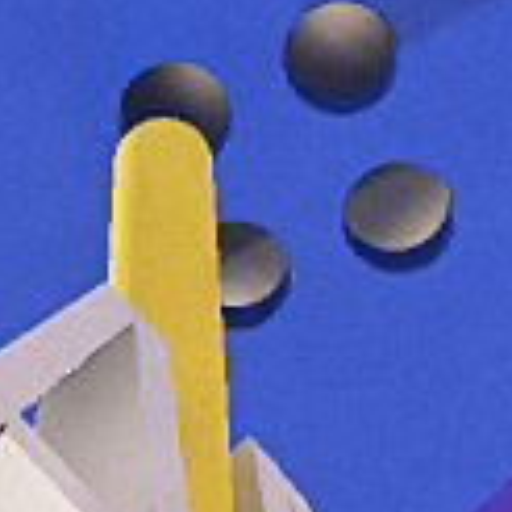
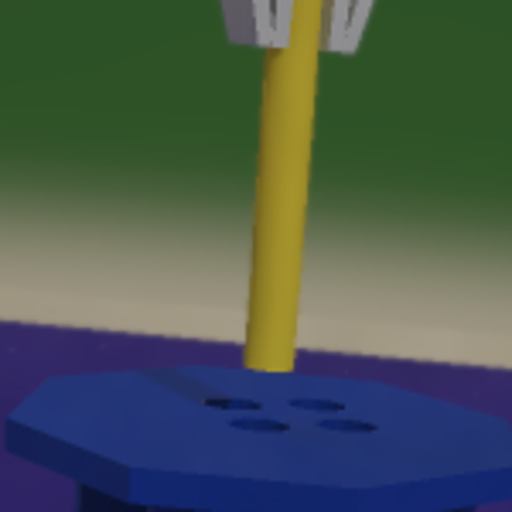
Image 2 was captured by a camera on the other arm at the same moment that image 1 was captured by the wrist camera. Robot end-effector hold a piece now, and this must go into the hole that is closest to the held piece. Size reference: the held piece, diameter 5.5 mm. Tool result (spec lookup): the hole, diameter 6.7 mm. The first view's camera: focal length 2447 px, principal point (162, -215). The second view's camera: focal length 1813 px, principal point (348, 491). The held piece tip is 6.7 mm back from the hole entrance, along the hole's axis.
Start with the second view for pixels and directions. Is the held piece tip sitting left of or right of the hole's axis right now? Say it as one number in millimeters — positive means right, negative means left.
+0.6
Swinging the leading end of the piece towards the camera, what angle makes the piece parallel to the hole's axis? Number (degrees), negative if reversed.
0
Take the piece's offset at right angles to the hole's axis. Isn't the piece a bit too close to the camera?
Yes
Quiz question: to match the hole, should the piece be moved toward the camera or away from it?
Away from it
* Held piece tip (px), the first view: (163, 165)
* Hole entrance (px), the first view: (175, 118)
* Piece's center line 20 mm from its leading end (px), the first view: (163, 300)
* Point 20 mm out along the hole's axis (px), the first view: (176, 239)
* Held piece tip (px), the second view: (268, 366)
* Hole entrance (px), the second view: (258, 424)
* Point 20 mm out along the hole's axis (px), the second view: (272, 244)
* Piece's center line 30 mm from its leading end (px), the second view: (289, 87)
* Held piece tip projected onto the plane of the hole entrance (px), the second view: (264, 426)
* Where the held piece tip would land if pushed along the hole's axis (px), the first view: (163, 128)
